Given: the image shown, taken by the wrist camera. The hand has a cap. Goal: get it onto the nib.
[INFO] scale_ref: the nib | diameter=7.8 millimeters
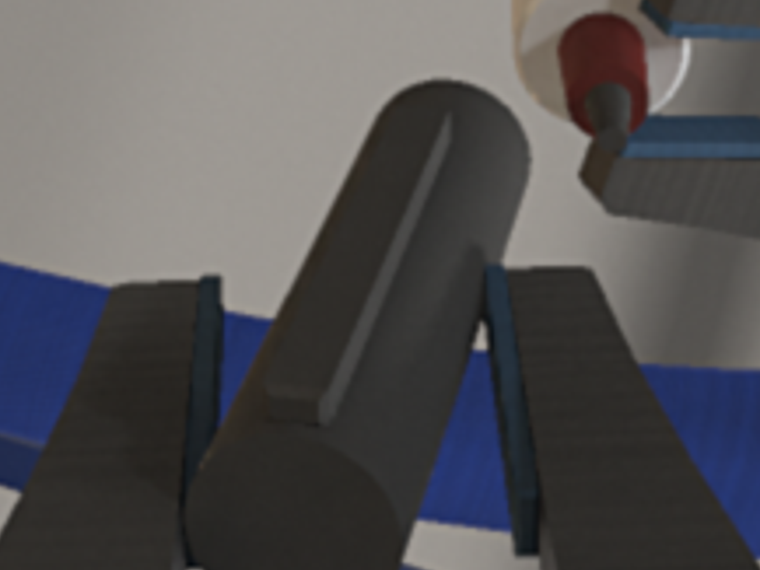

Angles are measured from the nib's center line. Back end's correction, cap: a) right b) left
a

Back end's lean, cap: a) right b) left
b

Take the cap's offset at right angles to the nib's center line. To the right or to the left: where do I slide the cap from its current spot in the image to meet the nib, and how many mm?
To the right, 13.0 mm

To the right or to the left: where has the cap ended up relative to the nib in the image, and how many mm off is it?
To the left, 13.0 mm

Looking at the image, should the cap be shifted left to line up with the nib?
No

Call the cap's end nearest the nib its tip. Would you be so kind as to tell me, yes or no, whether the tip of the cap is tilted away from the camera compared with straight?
Yes

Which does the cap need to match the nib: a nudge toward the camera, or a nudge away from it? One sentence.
It needs a nudge away from the camera.

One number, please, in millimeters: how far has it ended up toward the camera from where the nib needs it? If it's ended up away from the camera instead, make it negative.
+2.9 mm

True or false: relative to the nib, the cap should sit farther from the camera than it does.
True
